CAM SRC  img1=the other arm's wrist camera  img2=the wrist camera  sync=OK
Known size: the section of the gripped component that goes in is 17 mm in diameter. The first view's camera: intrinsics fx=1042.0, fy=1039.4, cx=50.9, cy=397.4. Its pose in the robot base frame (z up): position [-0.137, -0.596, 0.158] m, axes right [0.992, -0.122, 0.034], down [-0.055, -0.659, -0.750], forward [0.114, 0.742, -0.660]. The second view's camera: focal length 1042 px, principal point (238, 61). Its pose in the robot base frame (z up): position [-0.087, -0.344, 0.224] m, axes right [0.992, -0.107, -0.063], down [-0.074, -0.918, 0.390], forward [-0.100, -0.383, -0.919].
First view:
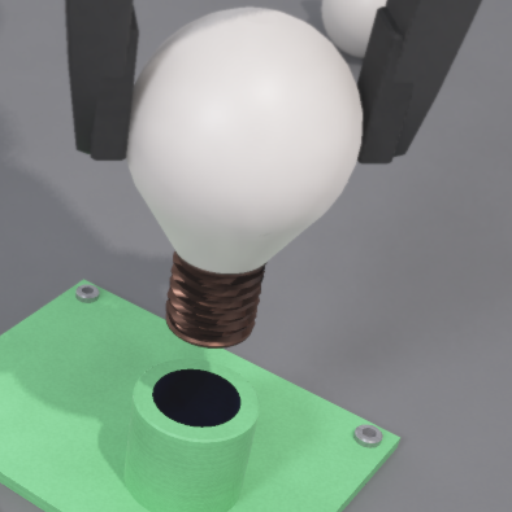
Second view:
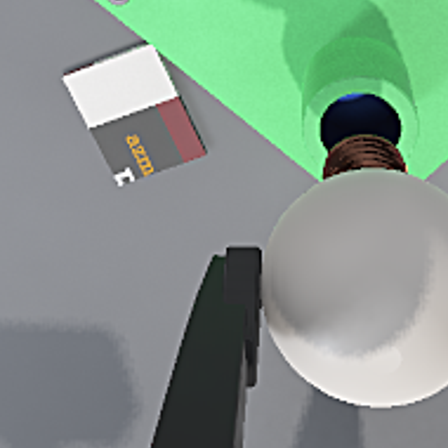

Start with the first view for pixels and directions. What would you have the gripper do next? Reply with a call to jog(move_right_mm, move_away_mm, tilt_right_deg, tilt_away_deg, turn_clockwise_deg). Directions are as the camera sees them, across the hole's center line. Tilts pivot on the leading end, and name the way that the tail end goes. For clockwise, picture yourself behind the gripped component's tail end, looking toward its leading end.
jog(0.1, -0.3, 0, 0, 0)
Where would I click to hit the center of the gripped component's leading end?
(208, 323)
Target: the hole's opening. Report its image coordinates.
(196, 397)
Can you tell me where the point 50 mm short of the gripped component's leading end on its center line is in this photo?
(251, 67)
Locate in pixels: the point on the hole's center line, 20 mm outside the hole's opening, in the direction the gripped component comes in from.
(210, 316)
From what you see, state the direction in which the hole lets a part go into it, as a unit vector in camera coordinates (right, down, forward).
[-0.03, 0.75, 0.66]
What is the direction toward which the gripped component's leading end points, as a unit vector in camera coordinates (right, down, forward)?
[-0.04, 0.75, 0.66]
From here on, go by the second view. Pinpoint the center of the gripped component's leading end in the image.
(364, 170)
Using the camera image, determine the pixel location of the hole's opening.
(360, 129)
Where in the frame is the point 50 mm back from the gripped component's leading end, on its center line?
(379, 326)
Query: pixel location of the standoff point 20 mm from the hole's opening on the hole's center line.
(364, 175)
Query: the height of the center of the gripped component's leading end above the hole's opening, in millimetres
18.3 mm
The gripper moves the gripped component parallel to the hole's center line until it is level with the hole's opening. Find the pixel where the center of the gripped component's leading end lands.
(360, 128)
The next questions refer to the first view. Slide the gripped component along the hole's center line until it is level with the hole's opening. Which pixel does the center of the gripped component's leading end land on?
(196, 396)
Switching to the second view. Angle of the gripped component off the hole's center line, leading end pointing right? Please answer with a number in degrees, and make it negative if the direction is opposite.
0
